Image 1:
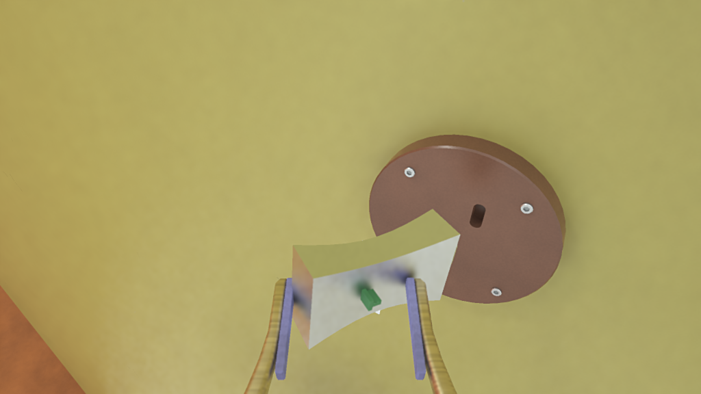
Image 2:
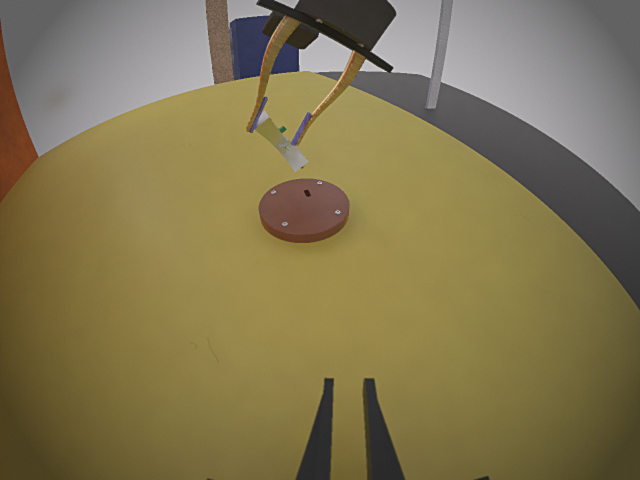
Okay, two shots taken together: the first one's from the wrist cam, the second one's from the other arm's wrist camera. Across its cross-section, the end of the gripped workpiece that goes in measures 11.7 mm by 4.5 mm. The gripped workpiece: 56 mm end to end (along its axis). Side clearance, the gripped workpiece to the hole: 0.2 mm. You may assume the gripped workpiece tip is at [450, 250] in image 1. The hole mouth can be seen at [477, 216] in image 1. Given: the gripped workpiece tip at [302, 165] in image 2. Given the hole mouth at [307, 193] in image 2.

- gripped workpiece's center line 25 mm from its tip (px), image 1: [390, 270]
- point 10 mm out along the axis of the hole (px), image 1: [470, 231]
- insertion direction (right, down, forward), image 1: [0.47, -0.54, 0.70]
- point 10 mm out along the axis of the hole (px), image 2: [307, 184]
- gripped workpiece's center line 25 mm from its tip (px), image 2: [284, 145]
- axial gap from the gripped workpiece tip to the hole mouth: 28.3 mm
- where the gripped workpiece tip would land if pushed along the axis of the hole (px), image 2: [303, 191]
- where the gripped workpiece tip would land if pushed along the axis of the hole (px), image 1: [472, 205]
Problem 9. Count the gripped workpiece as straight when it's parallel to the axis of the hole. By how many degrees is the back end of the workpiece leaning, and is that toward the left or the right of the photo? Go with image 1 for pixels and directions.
35°, toward the left.
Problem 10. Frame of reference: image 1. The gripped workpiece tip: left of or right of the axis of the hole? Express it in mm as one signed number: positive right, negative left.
-3.3
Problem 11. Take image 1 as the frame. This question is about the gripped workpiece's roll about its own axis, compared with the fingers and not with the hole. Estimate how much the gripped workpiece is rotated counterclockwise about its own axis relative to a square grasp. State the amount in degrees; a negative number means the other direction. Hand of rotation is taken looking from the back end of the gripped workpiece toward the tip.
-12
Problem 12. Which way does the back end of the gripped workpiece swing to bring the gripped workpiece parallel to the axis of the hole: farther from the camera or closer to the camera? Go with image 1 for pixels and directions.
farther
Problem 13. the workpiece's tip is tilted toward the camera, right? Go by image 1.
no
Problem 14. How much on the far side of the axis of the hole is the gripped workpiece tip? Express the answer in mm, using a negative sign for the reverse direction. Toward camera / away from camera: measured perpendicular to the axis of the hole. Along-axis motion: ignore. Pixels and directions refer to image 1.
-3.9
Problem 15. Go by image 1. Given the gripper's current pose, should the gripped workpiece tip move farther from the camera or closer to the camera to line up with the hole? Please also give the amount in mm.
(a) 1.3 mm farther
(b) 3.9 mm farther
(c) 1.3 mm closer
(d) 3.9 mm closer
b
